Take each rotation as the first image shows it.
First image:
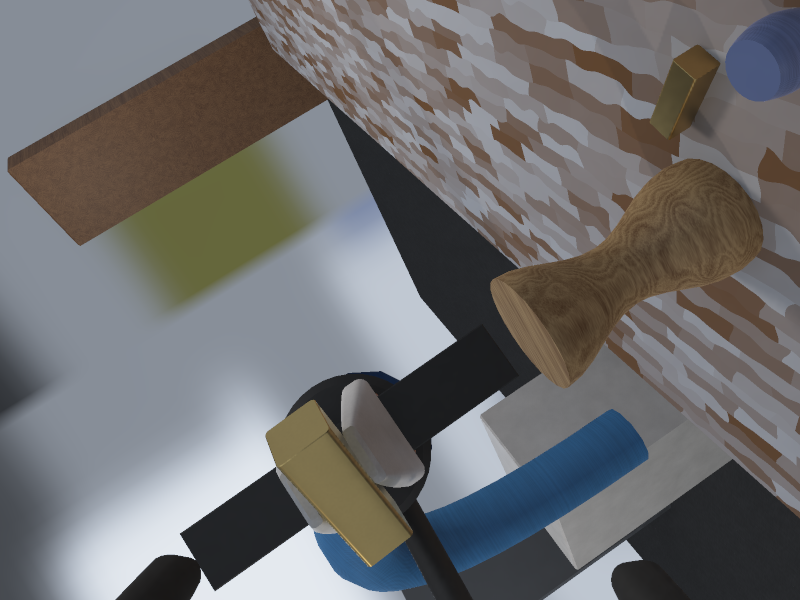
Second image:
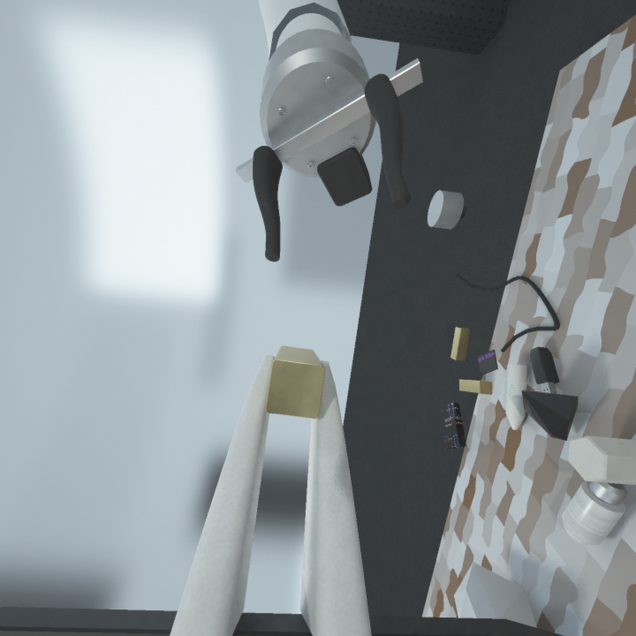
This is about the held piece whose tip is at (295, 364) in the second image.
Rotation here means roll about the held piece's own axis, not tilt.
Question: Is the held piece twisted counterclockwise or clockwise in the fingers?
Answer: Counterclockwise
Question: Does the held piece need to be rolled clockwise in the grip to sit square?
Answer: Yes
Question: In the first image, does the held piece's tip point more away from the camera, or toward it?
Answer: Toward
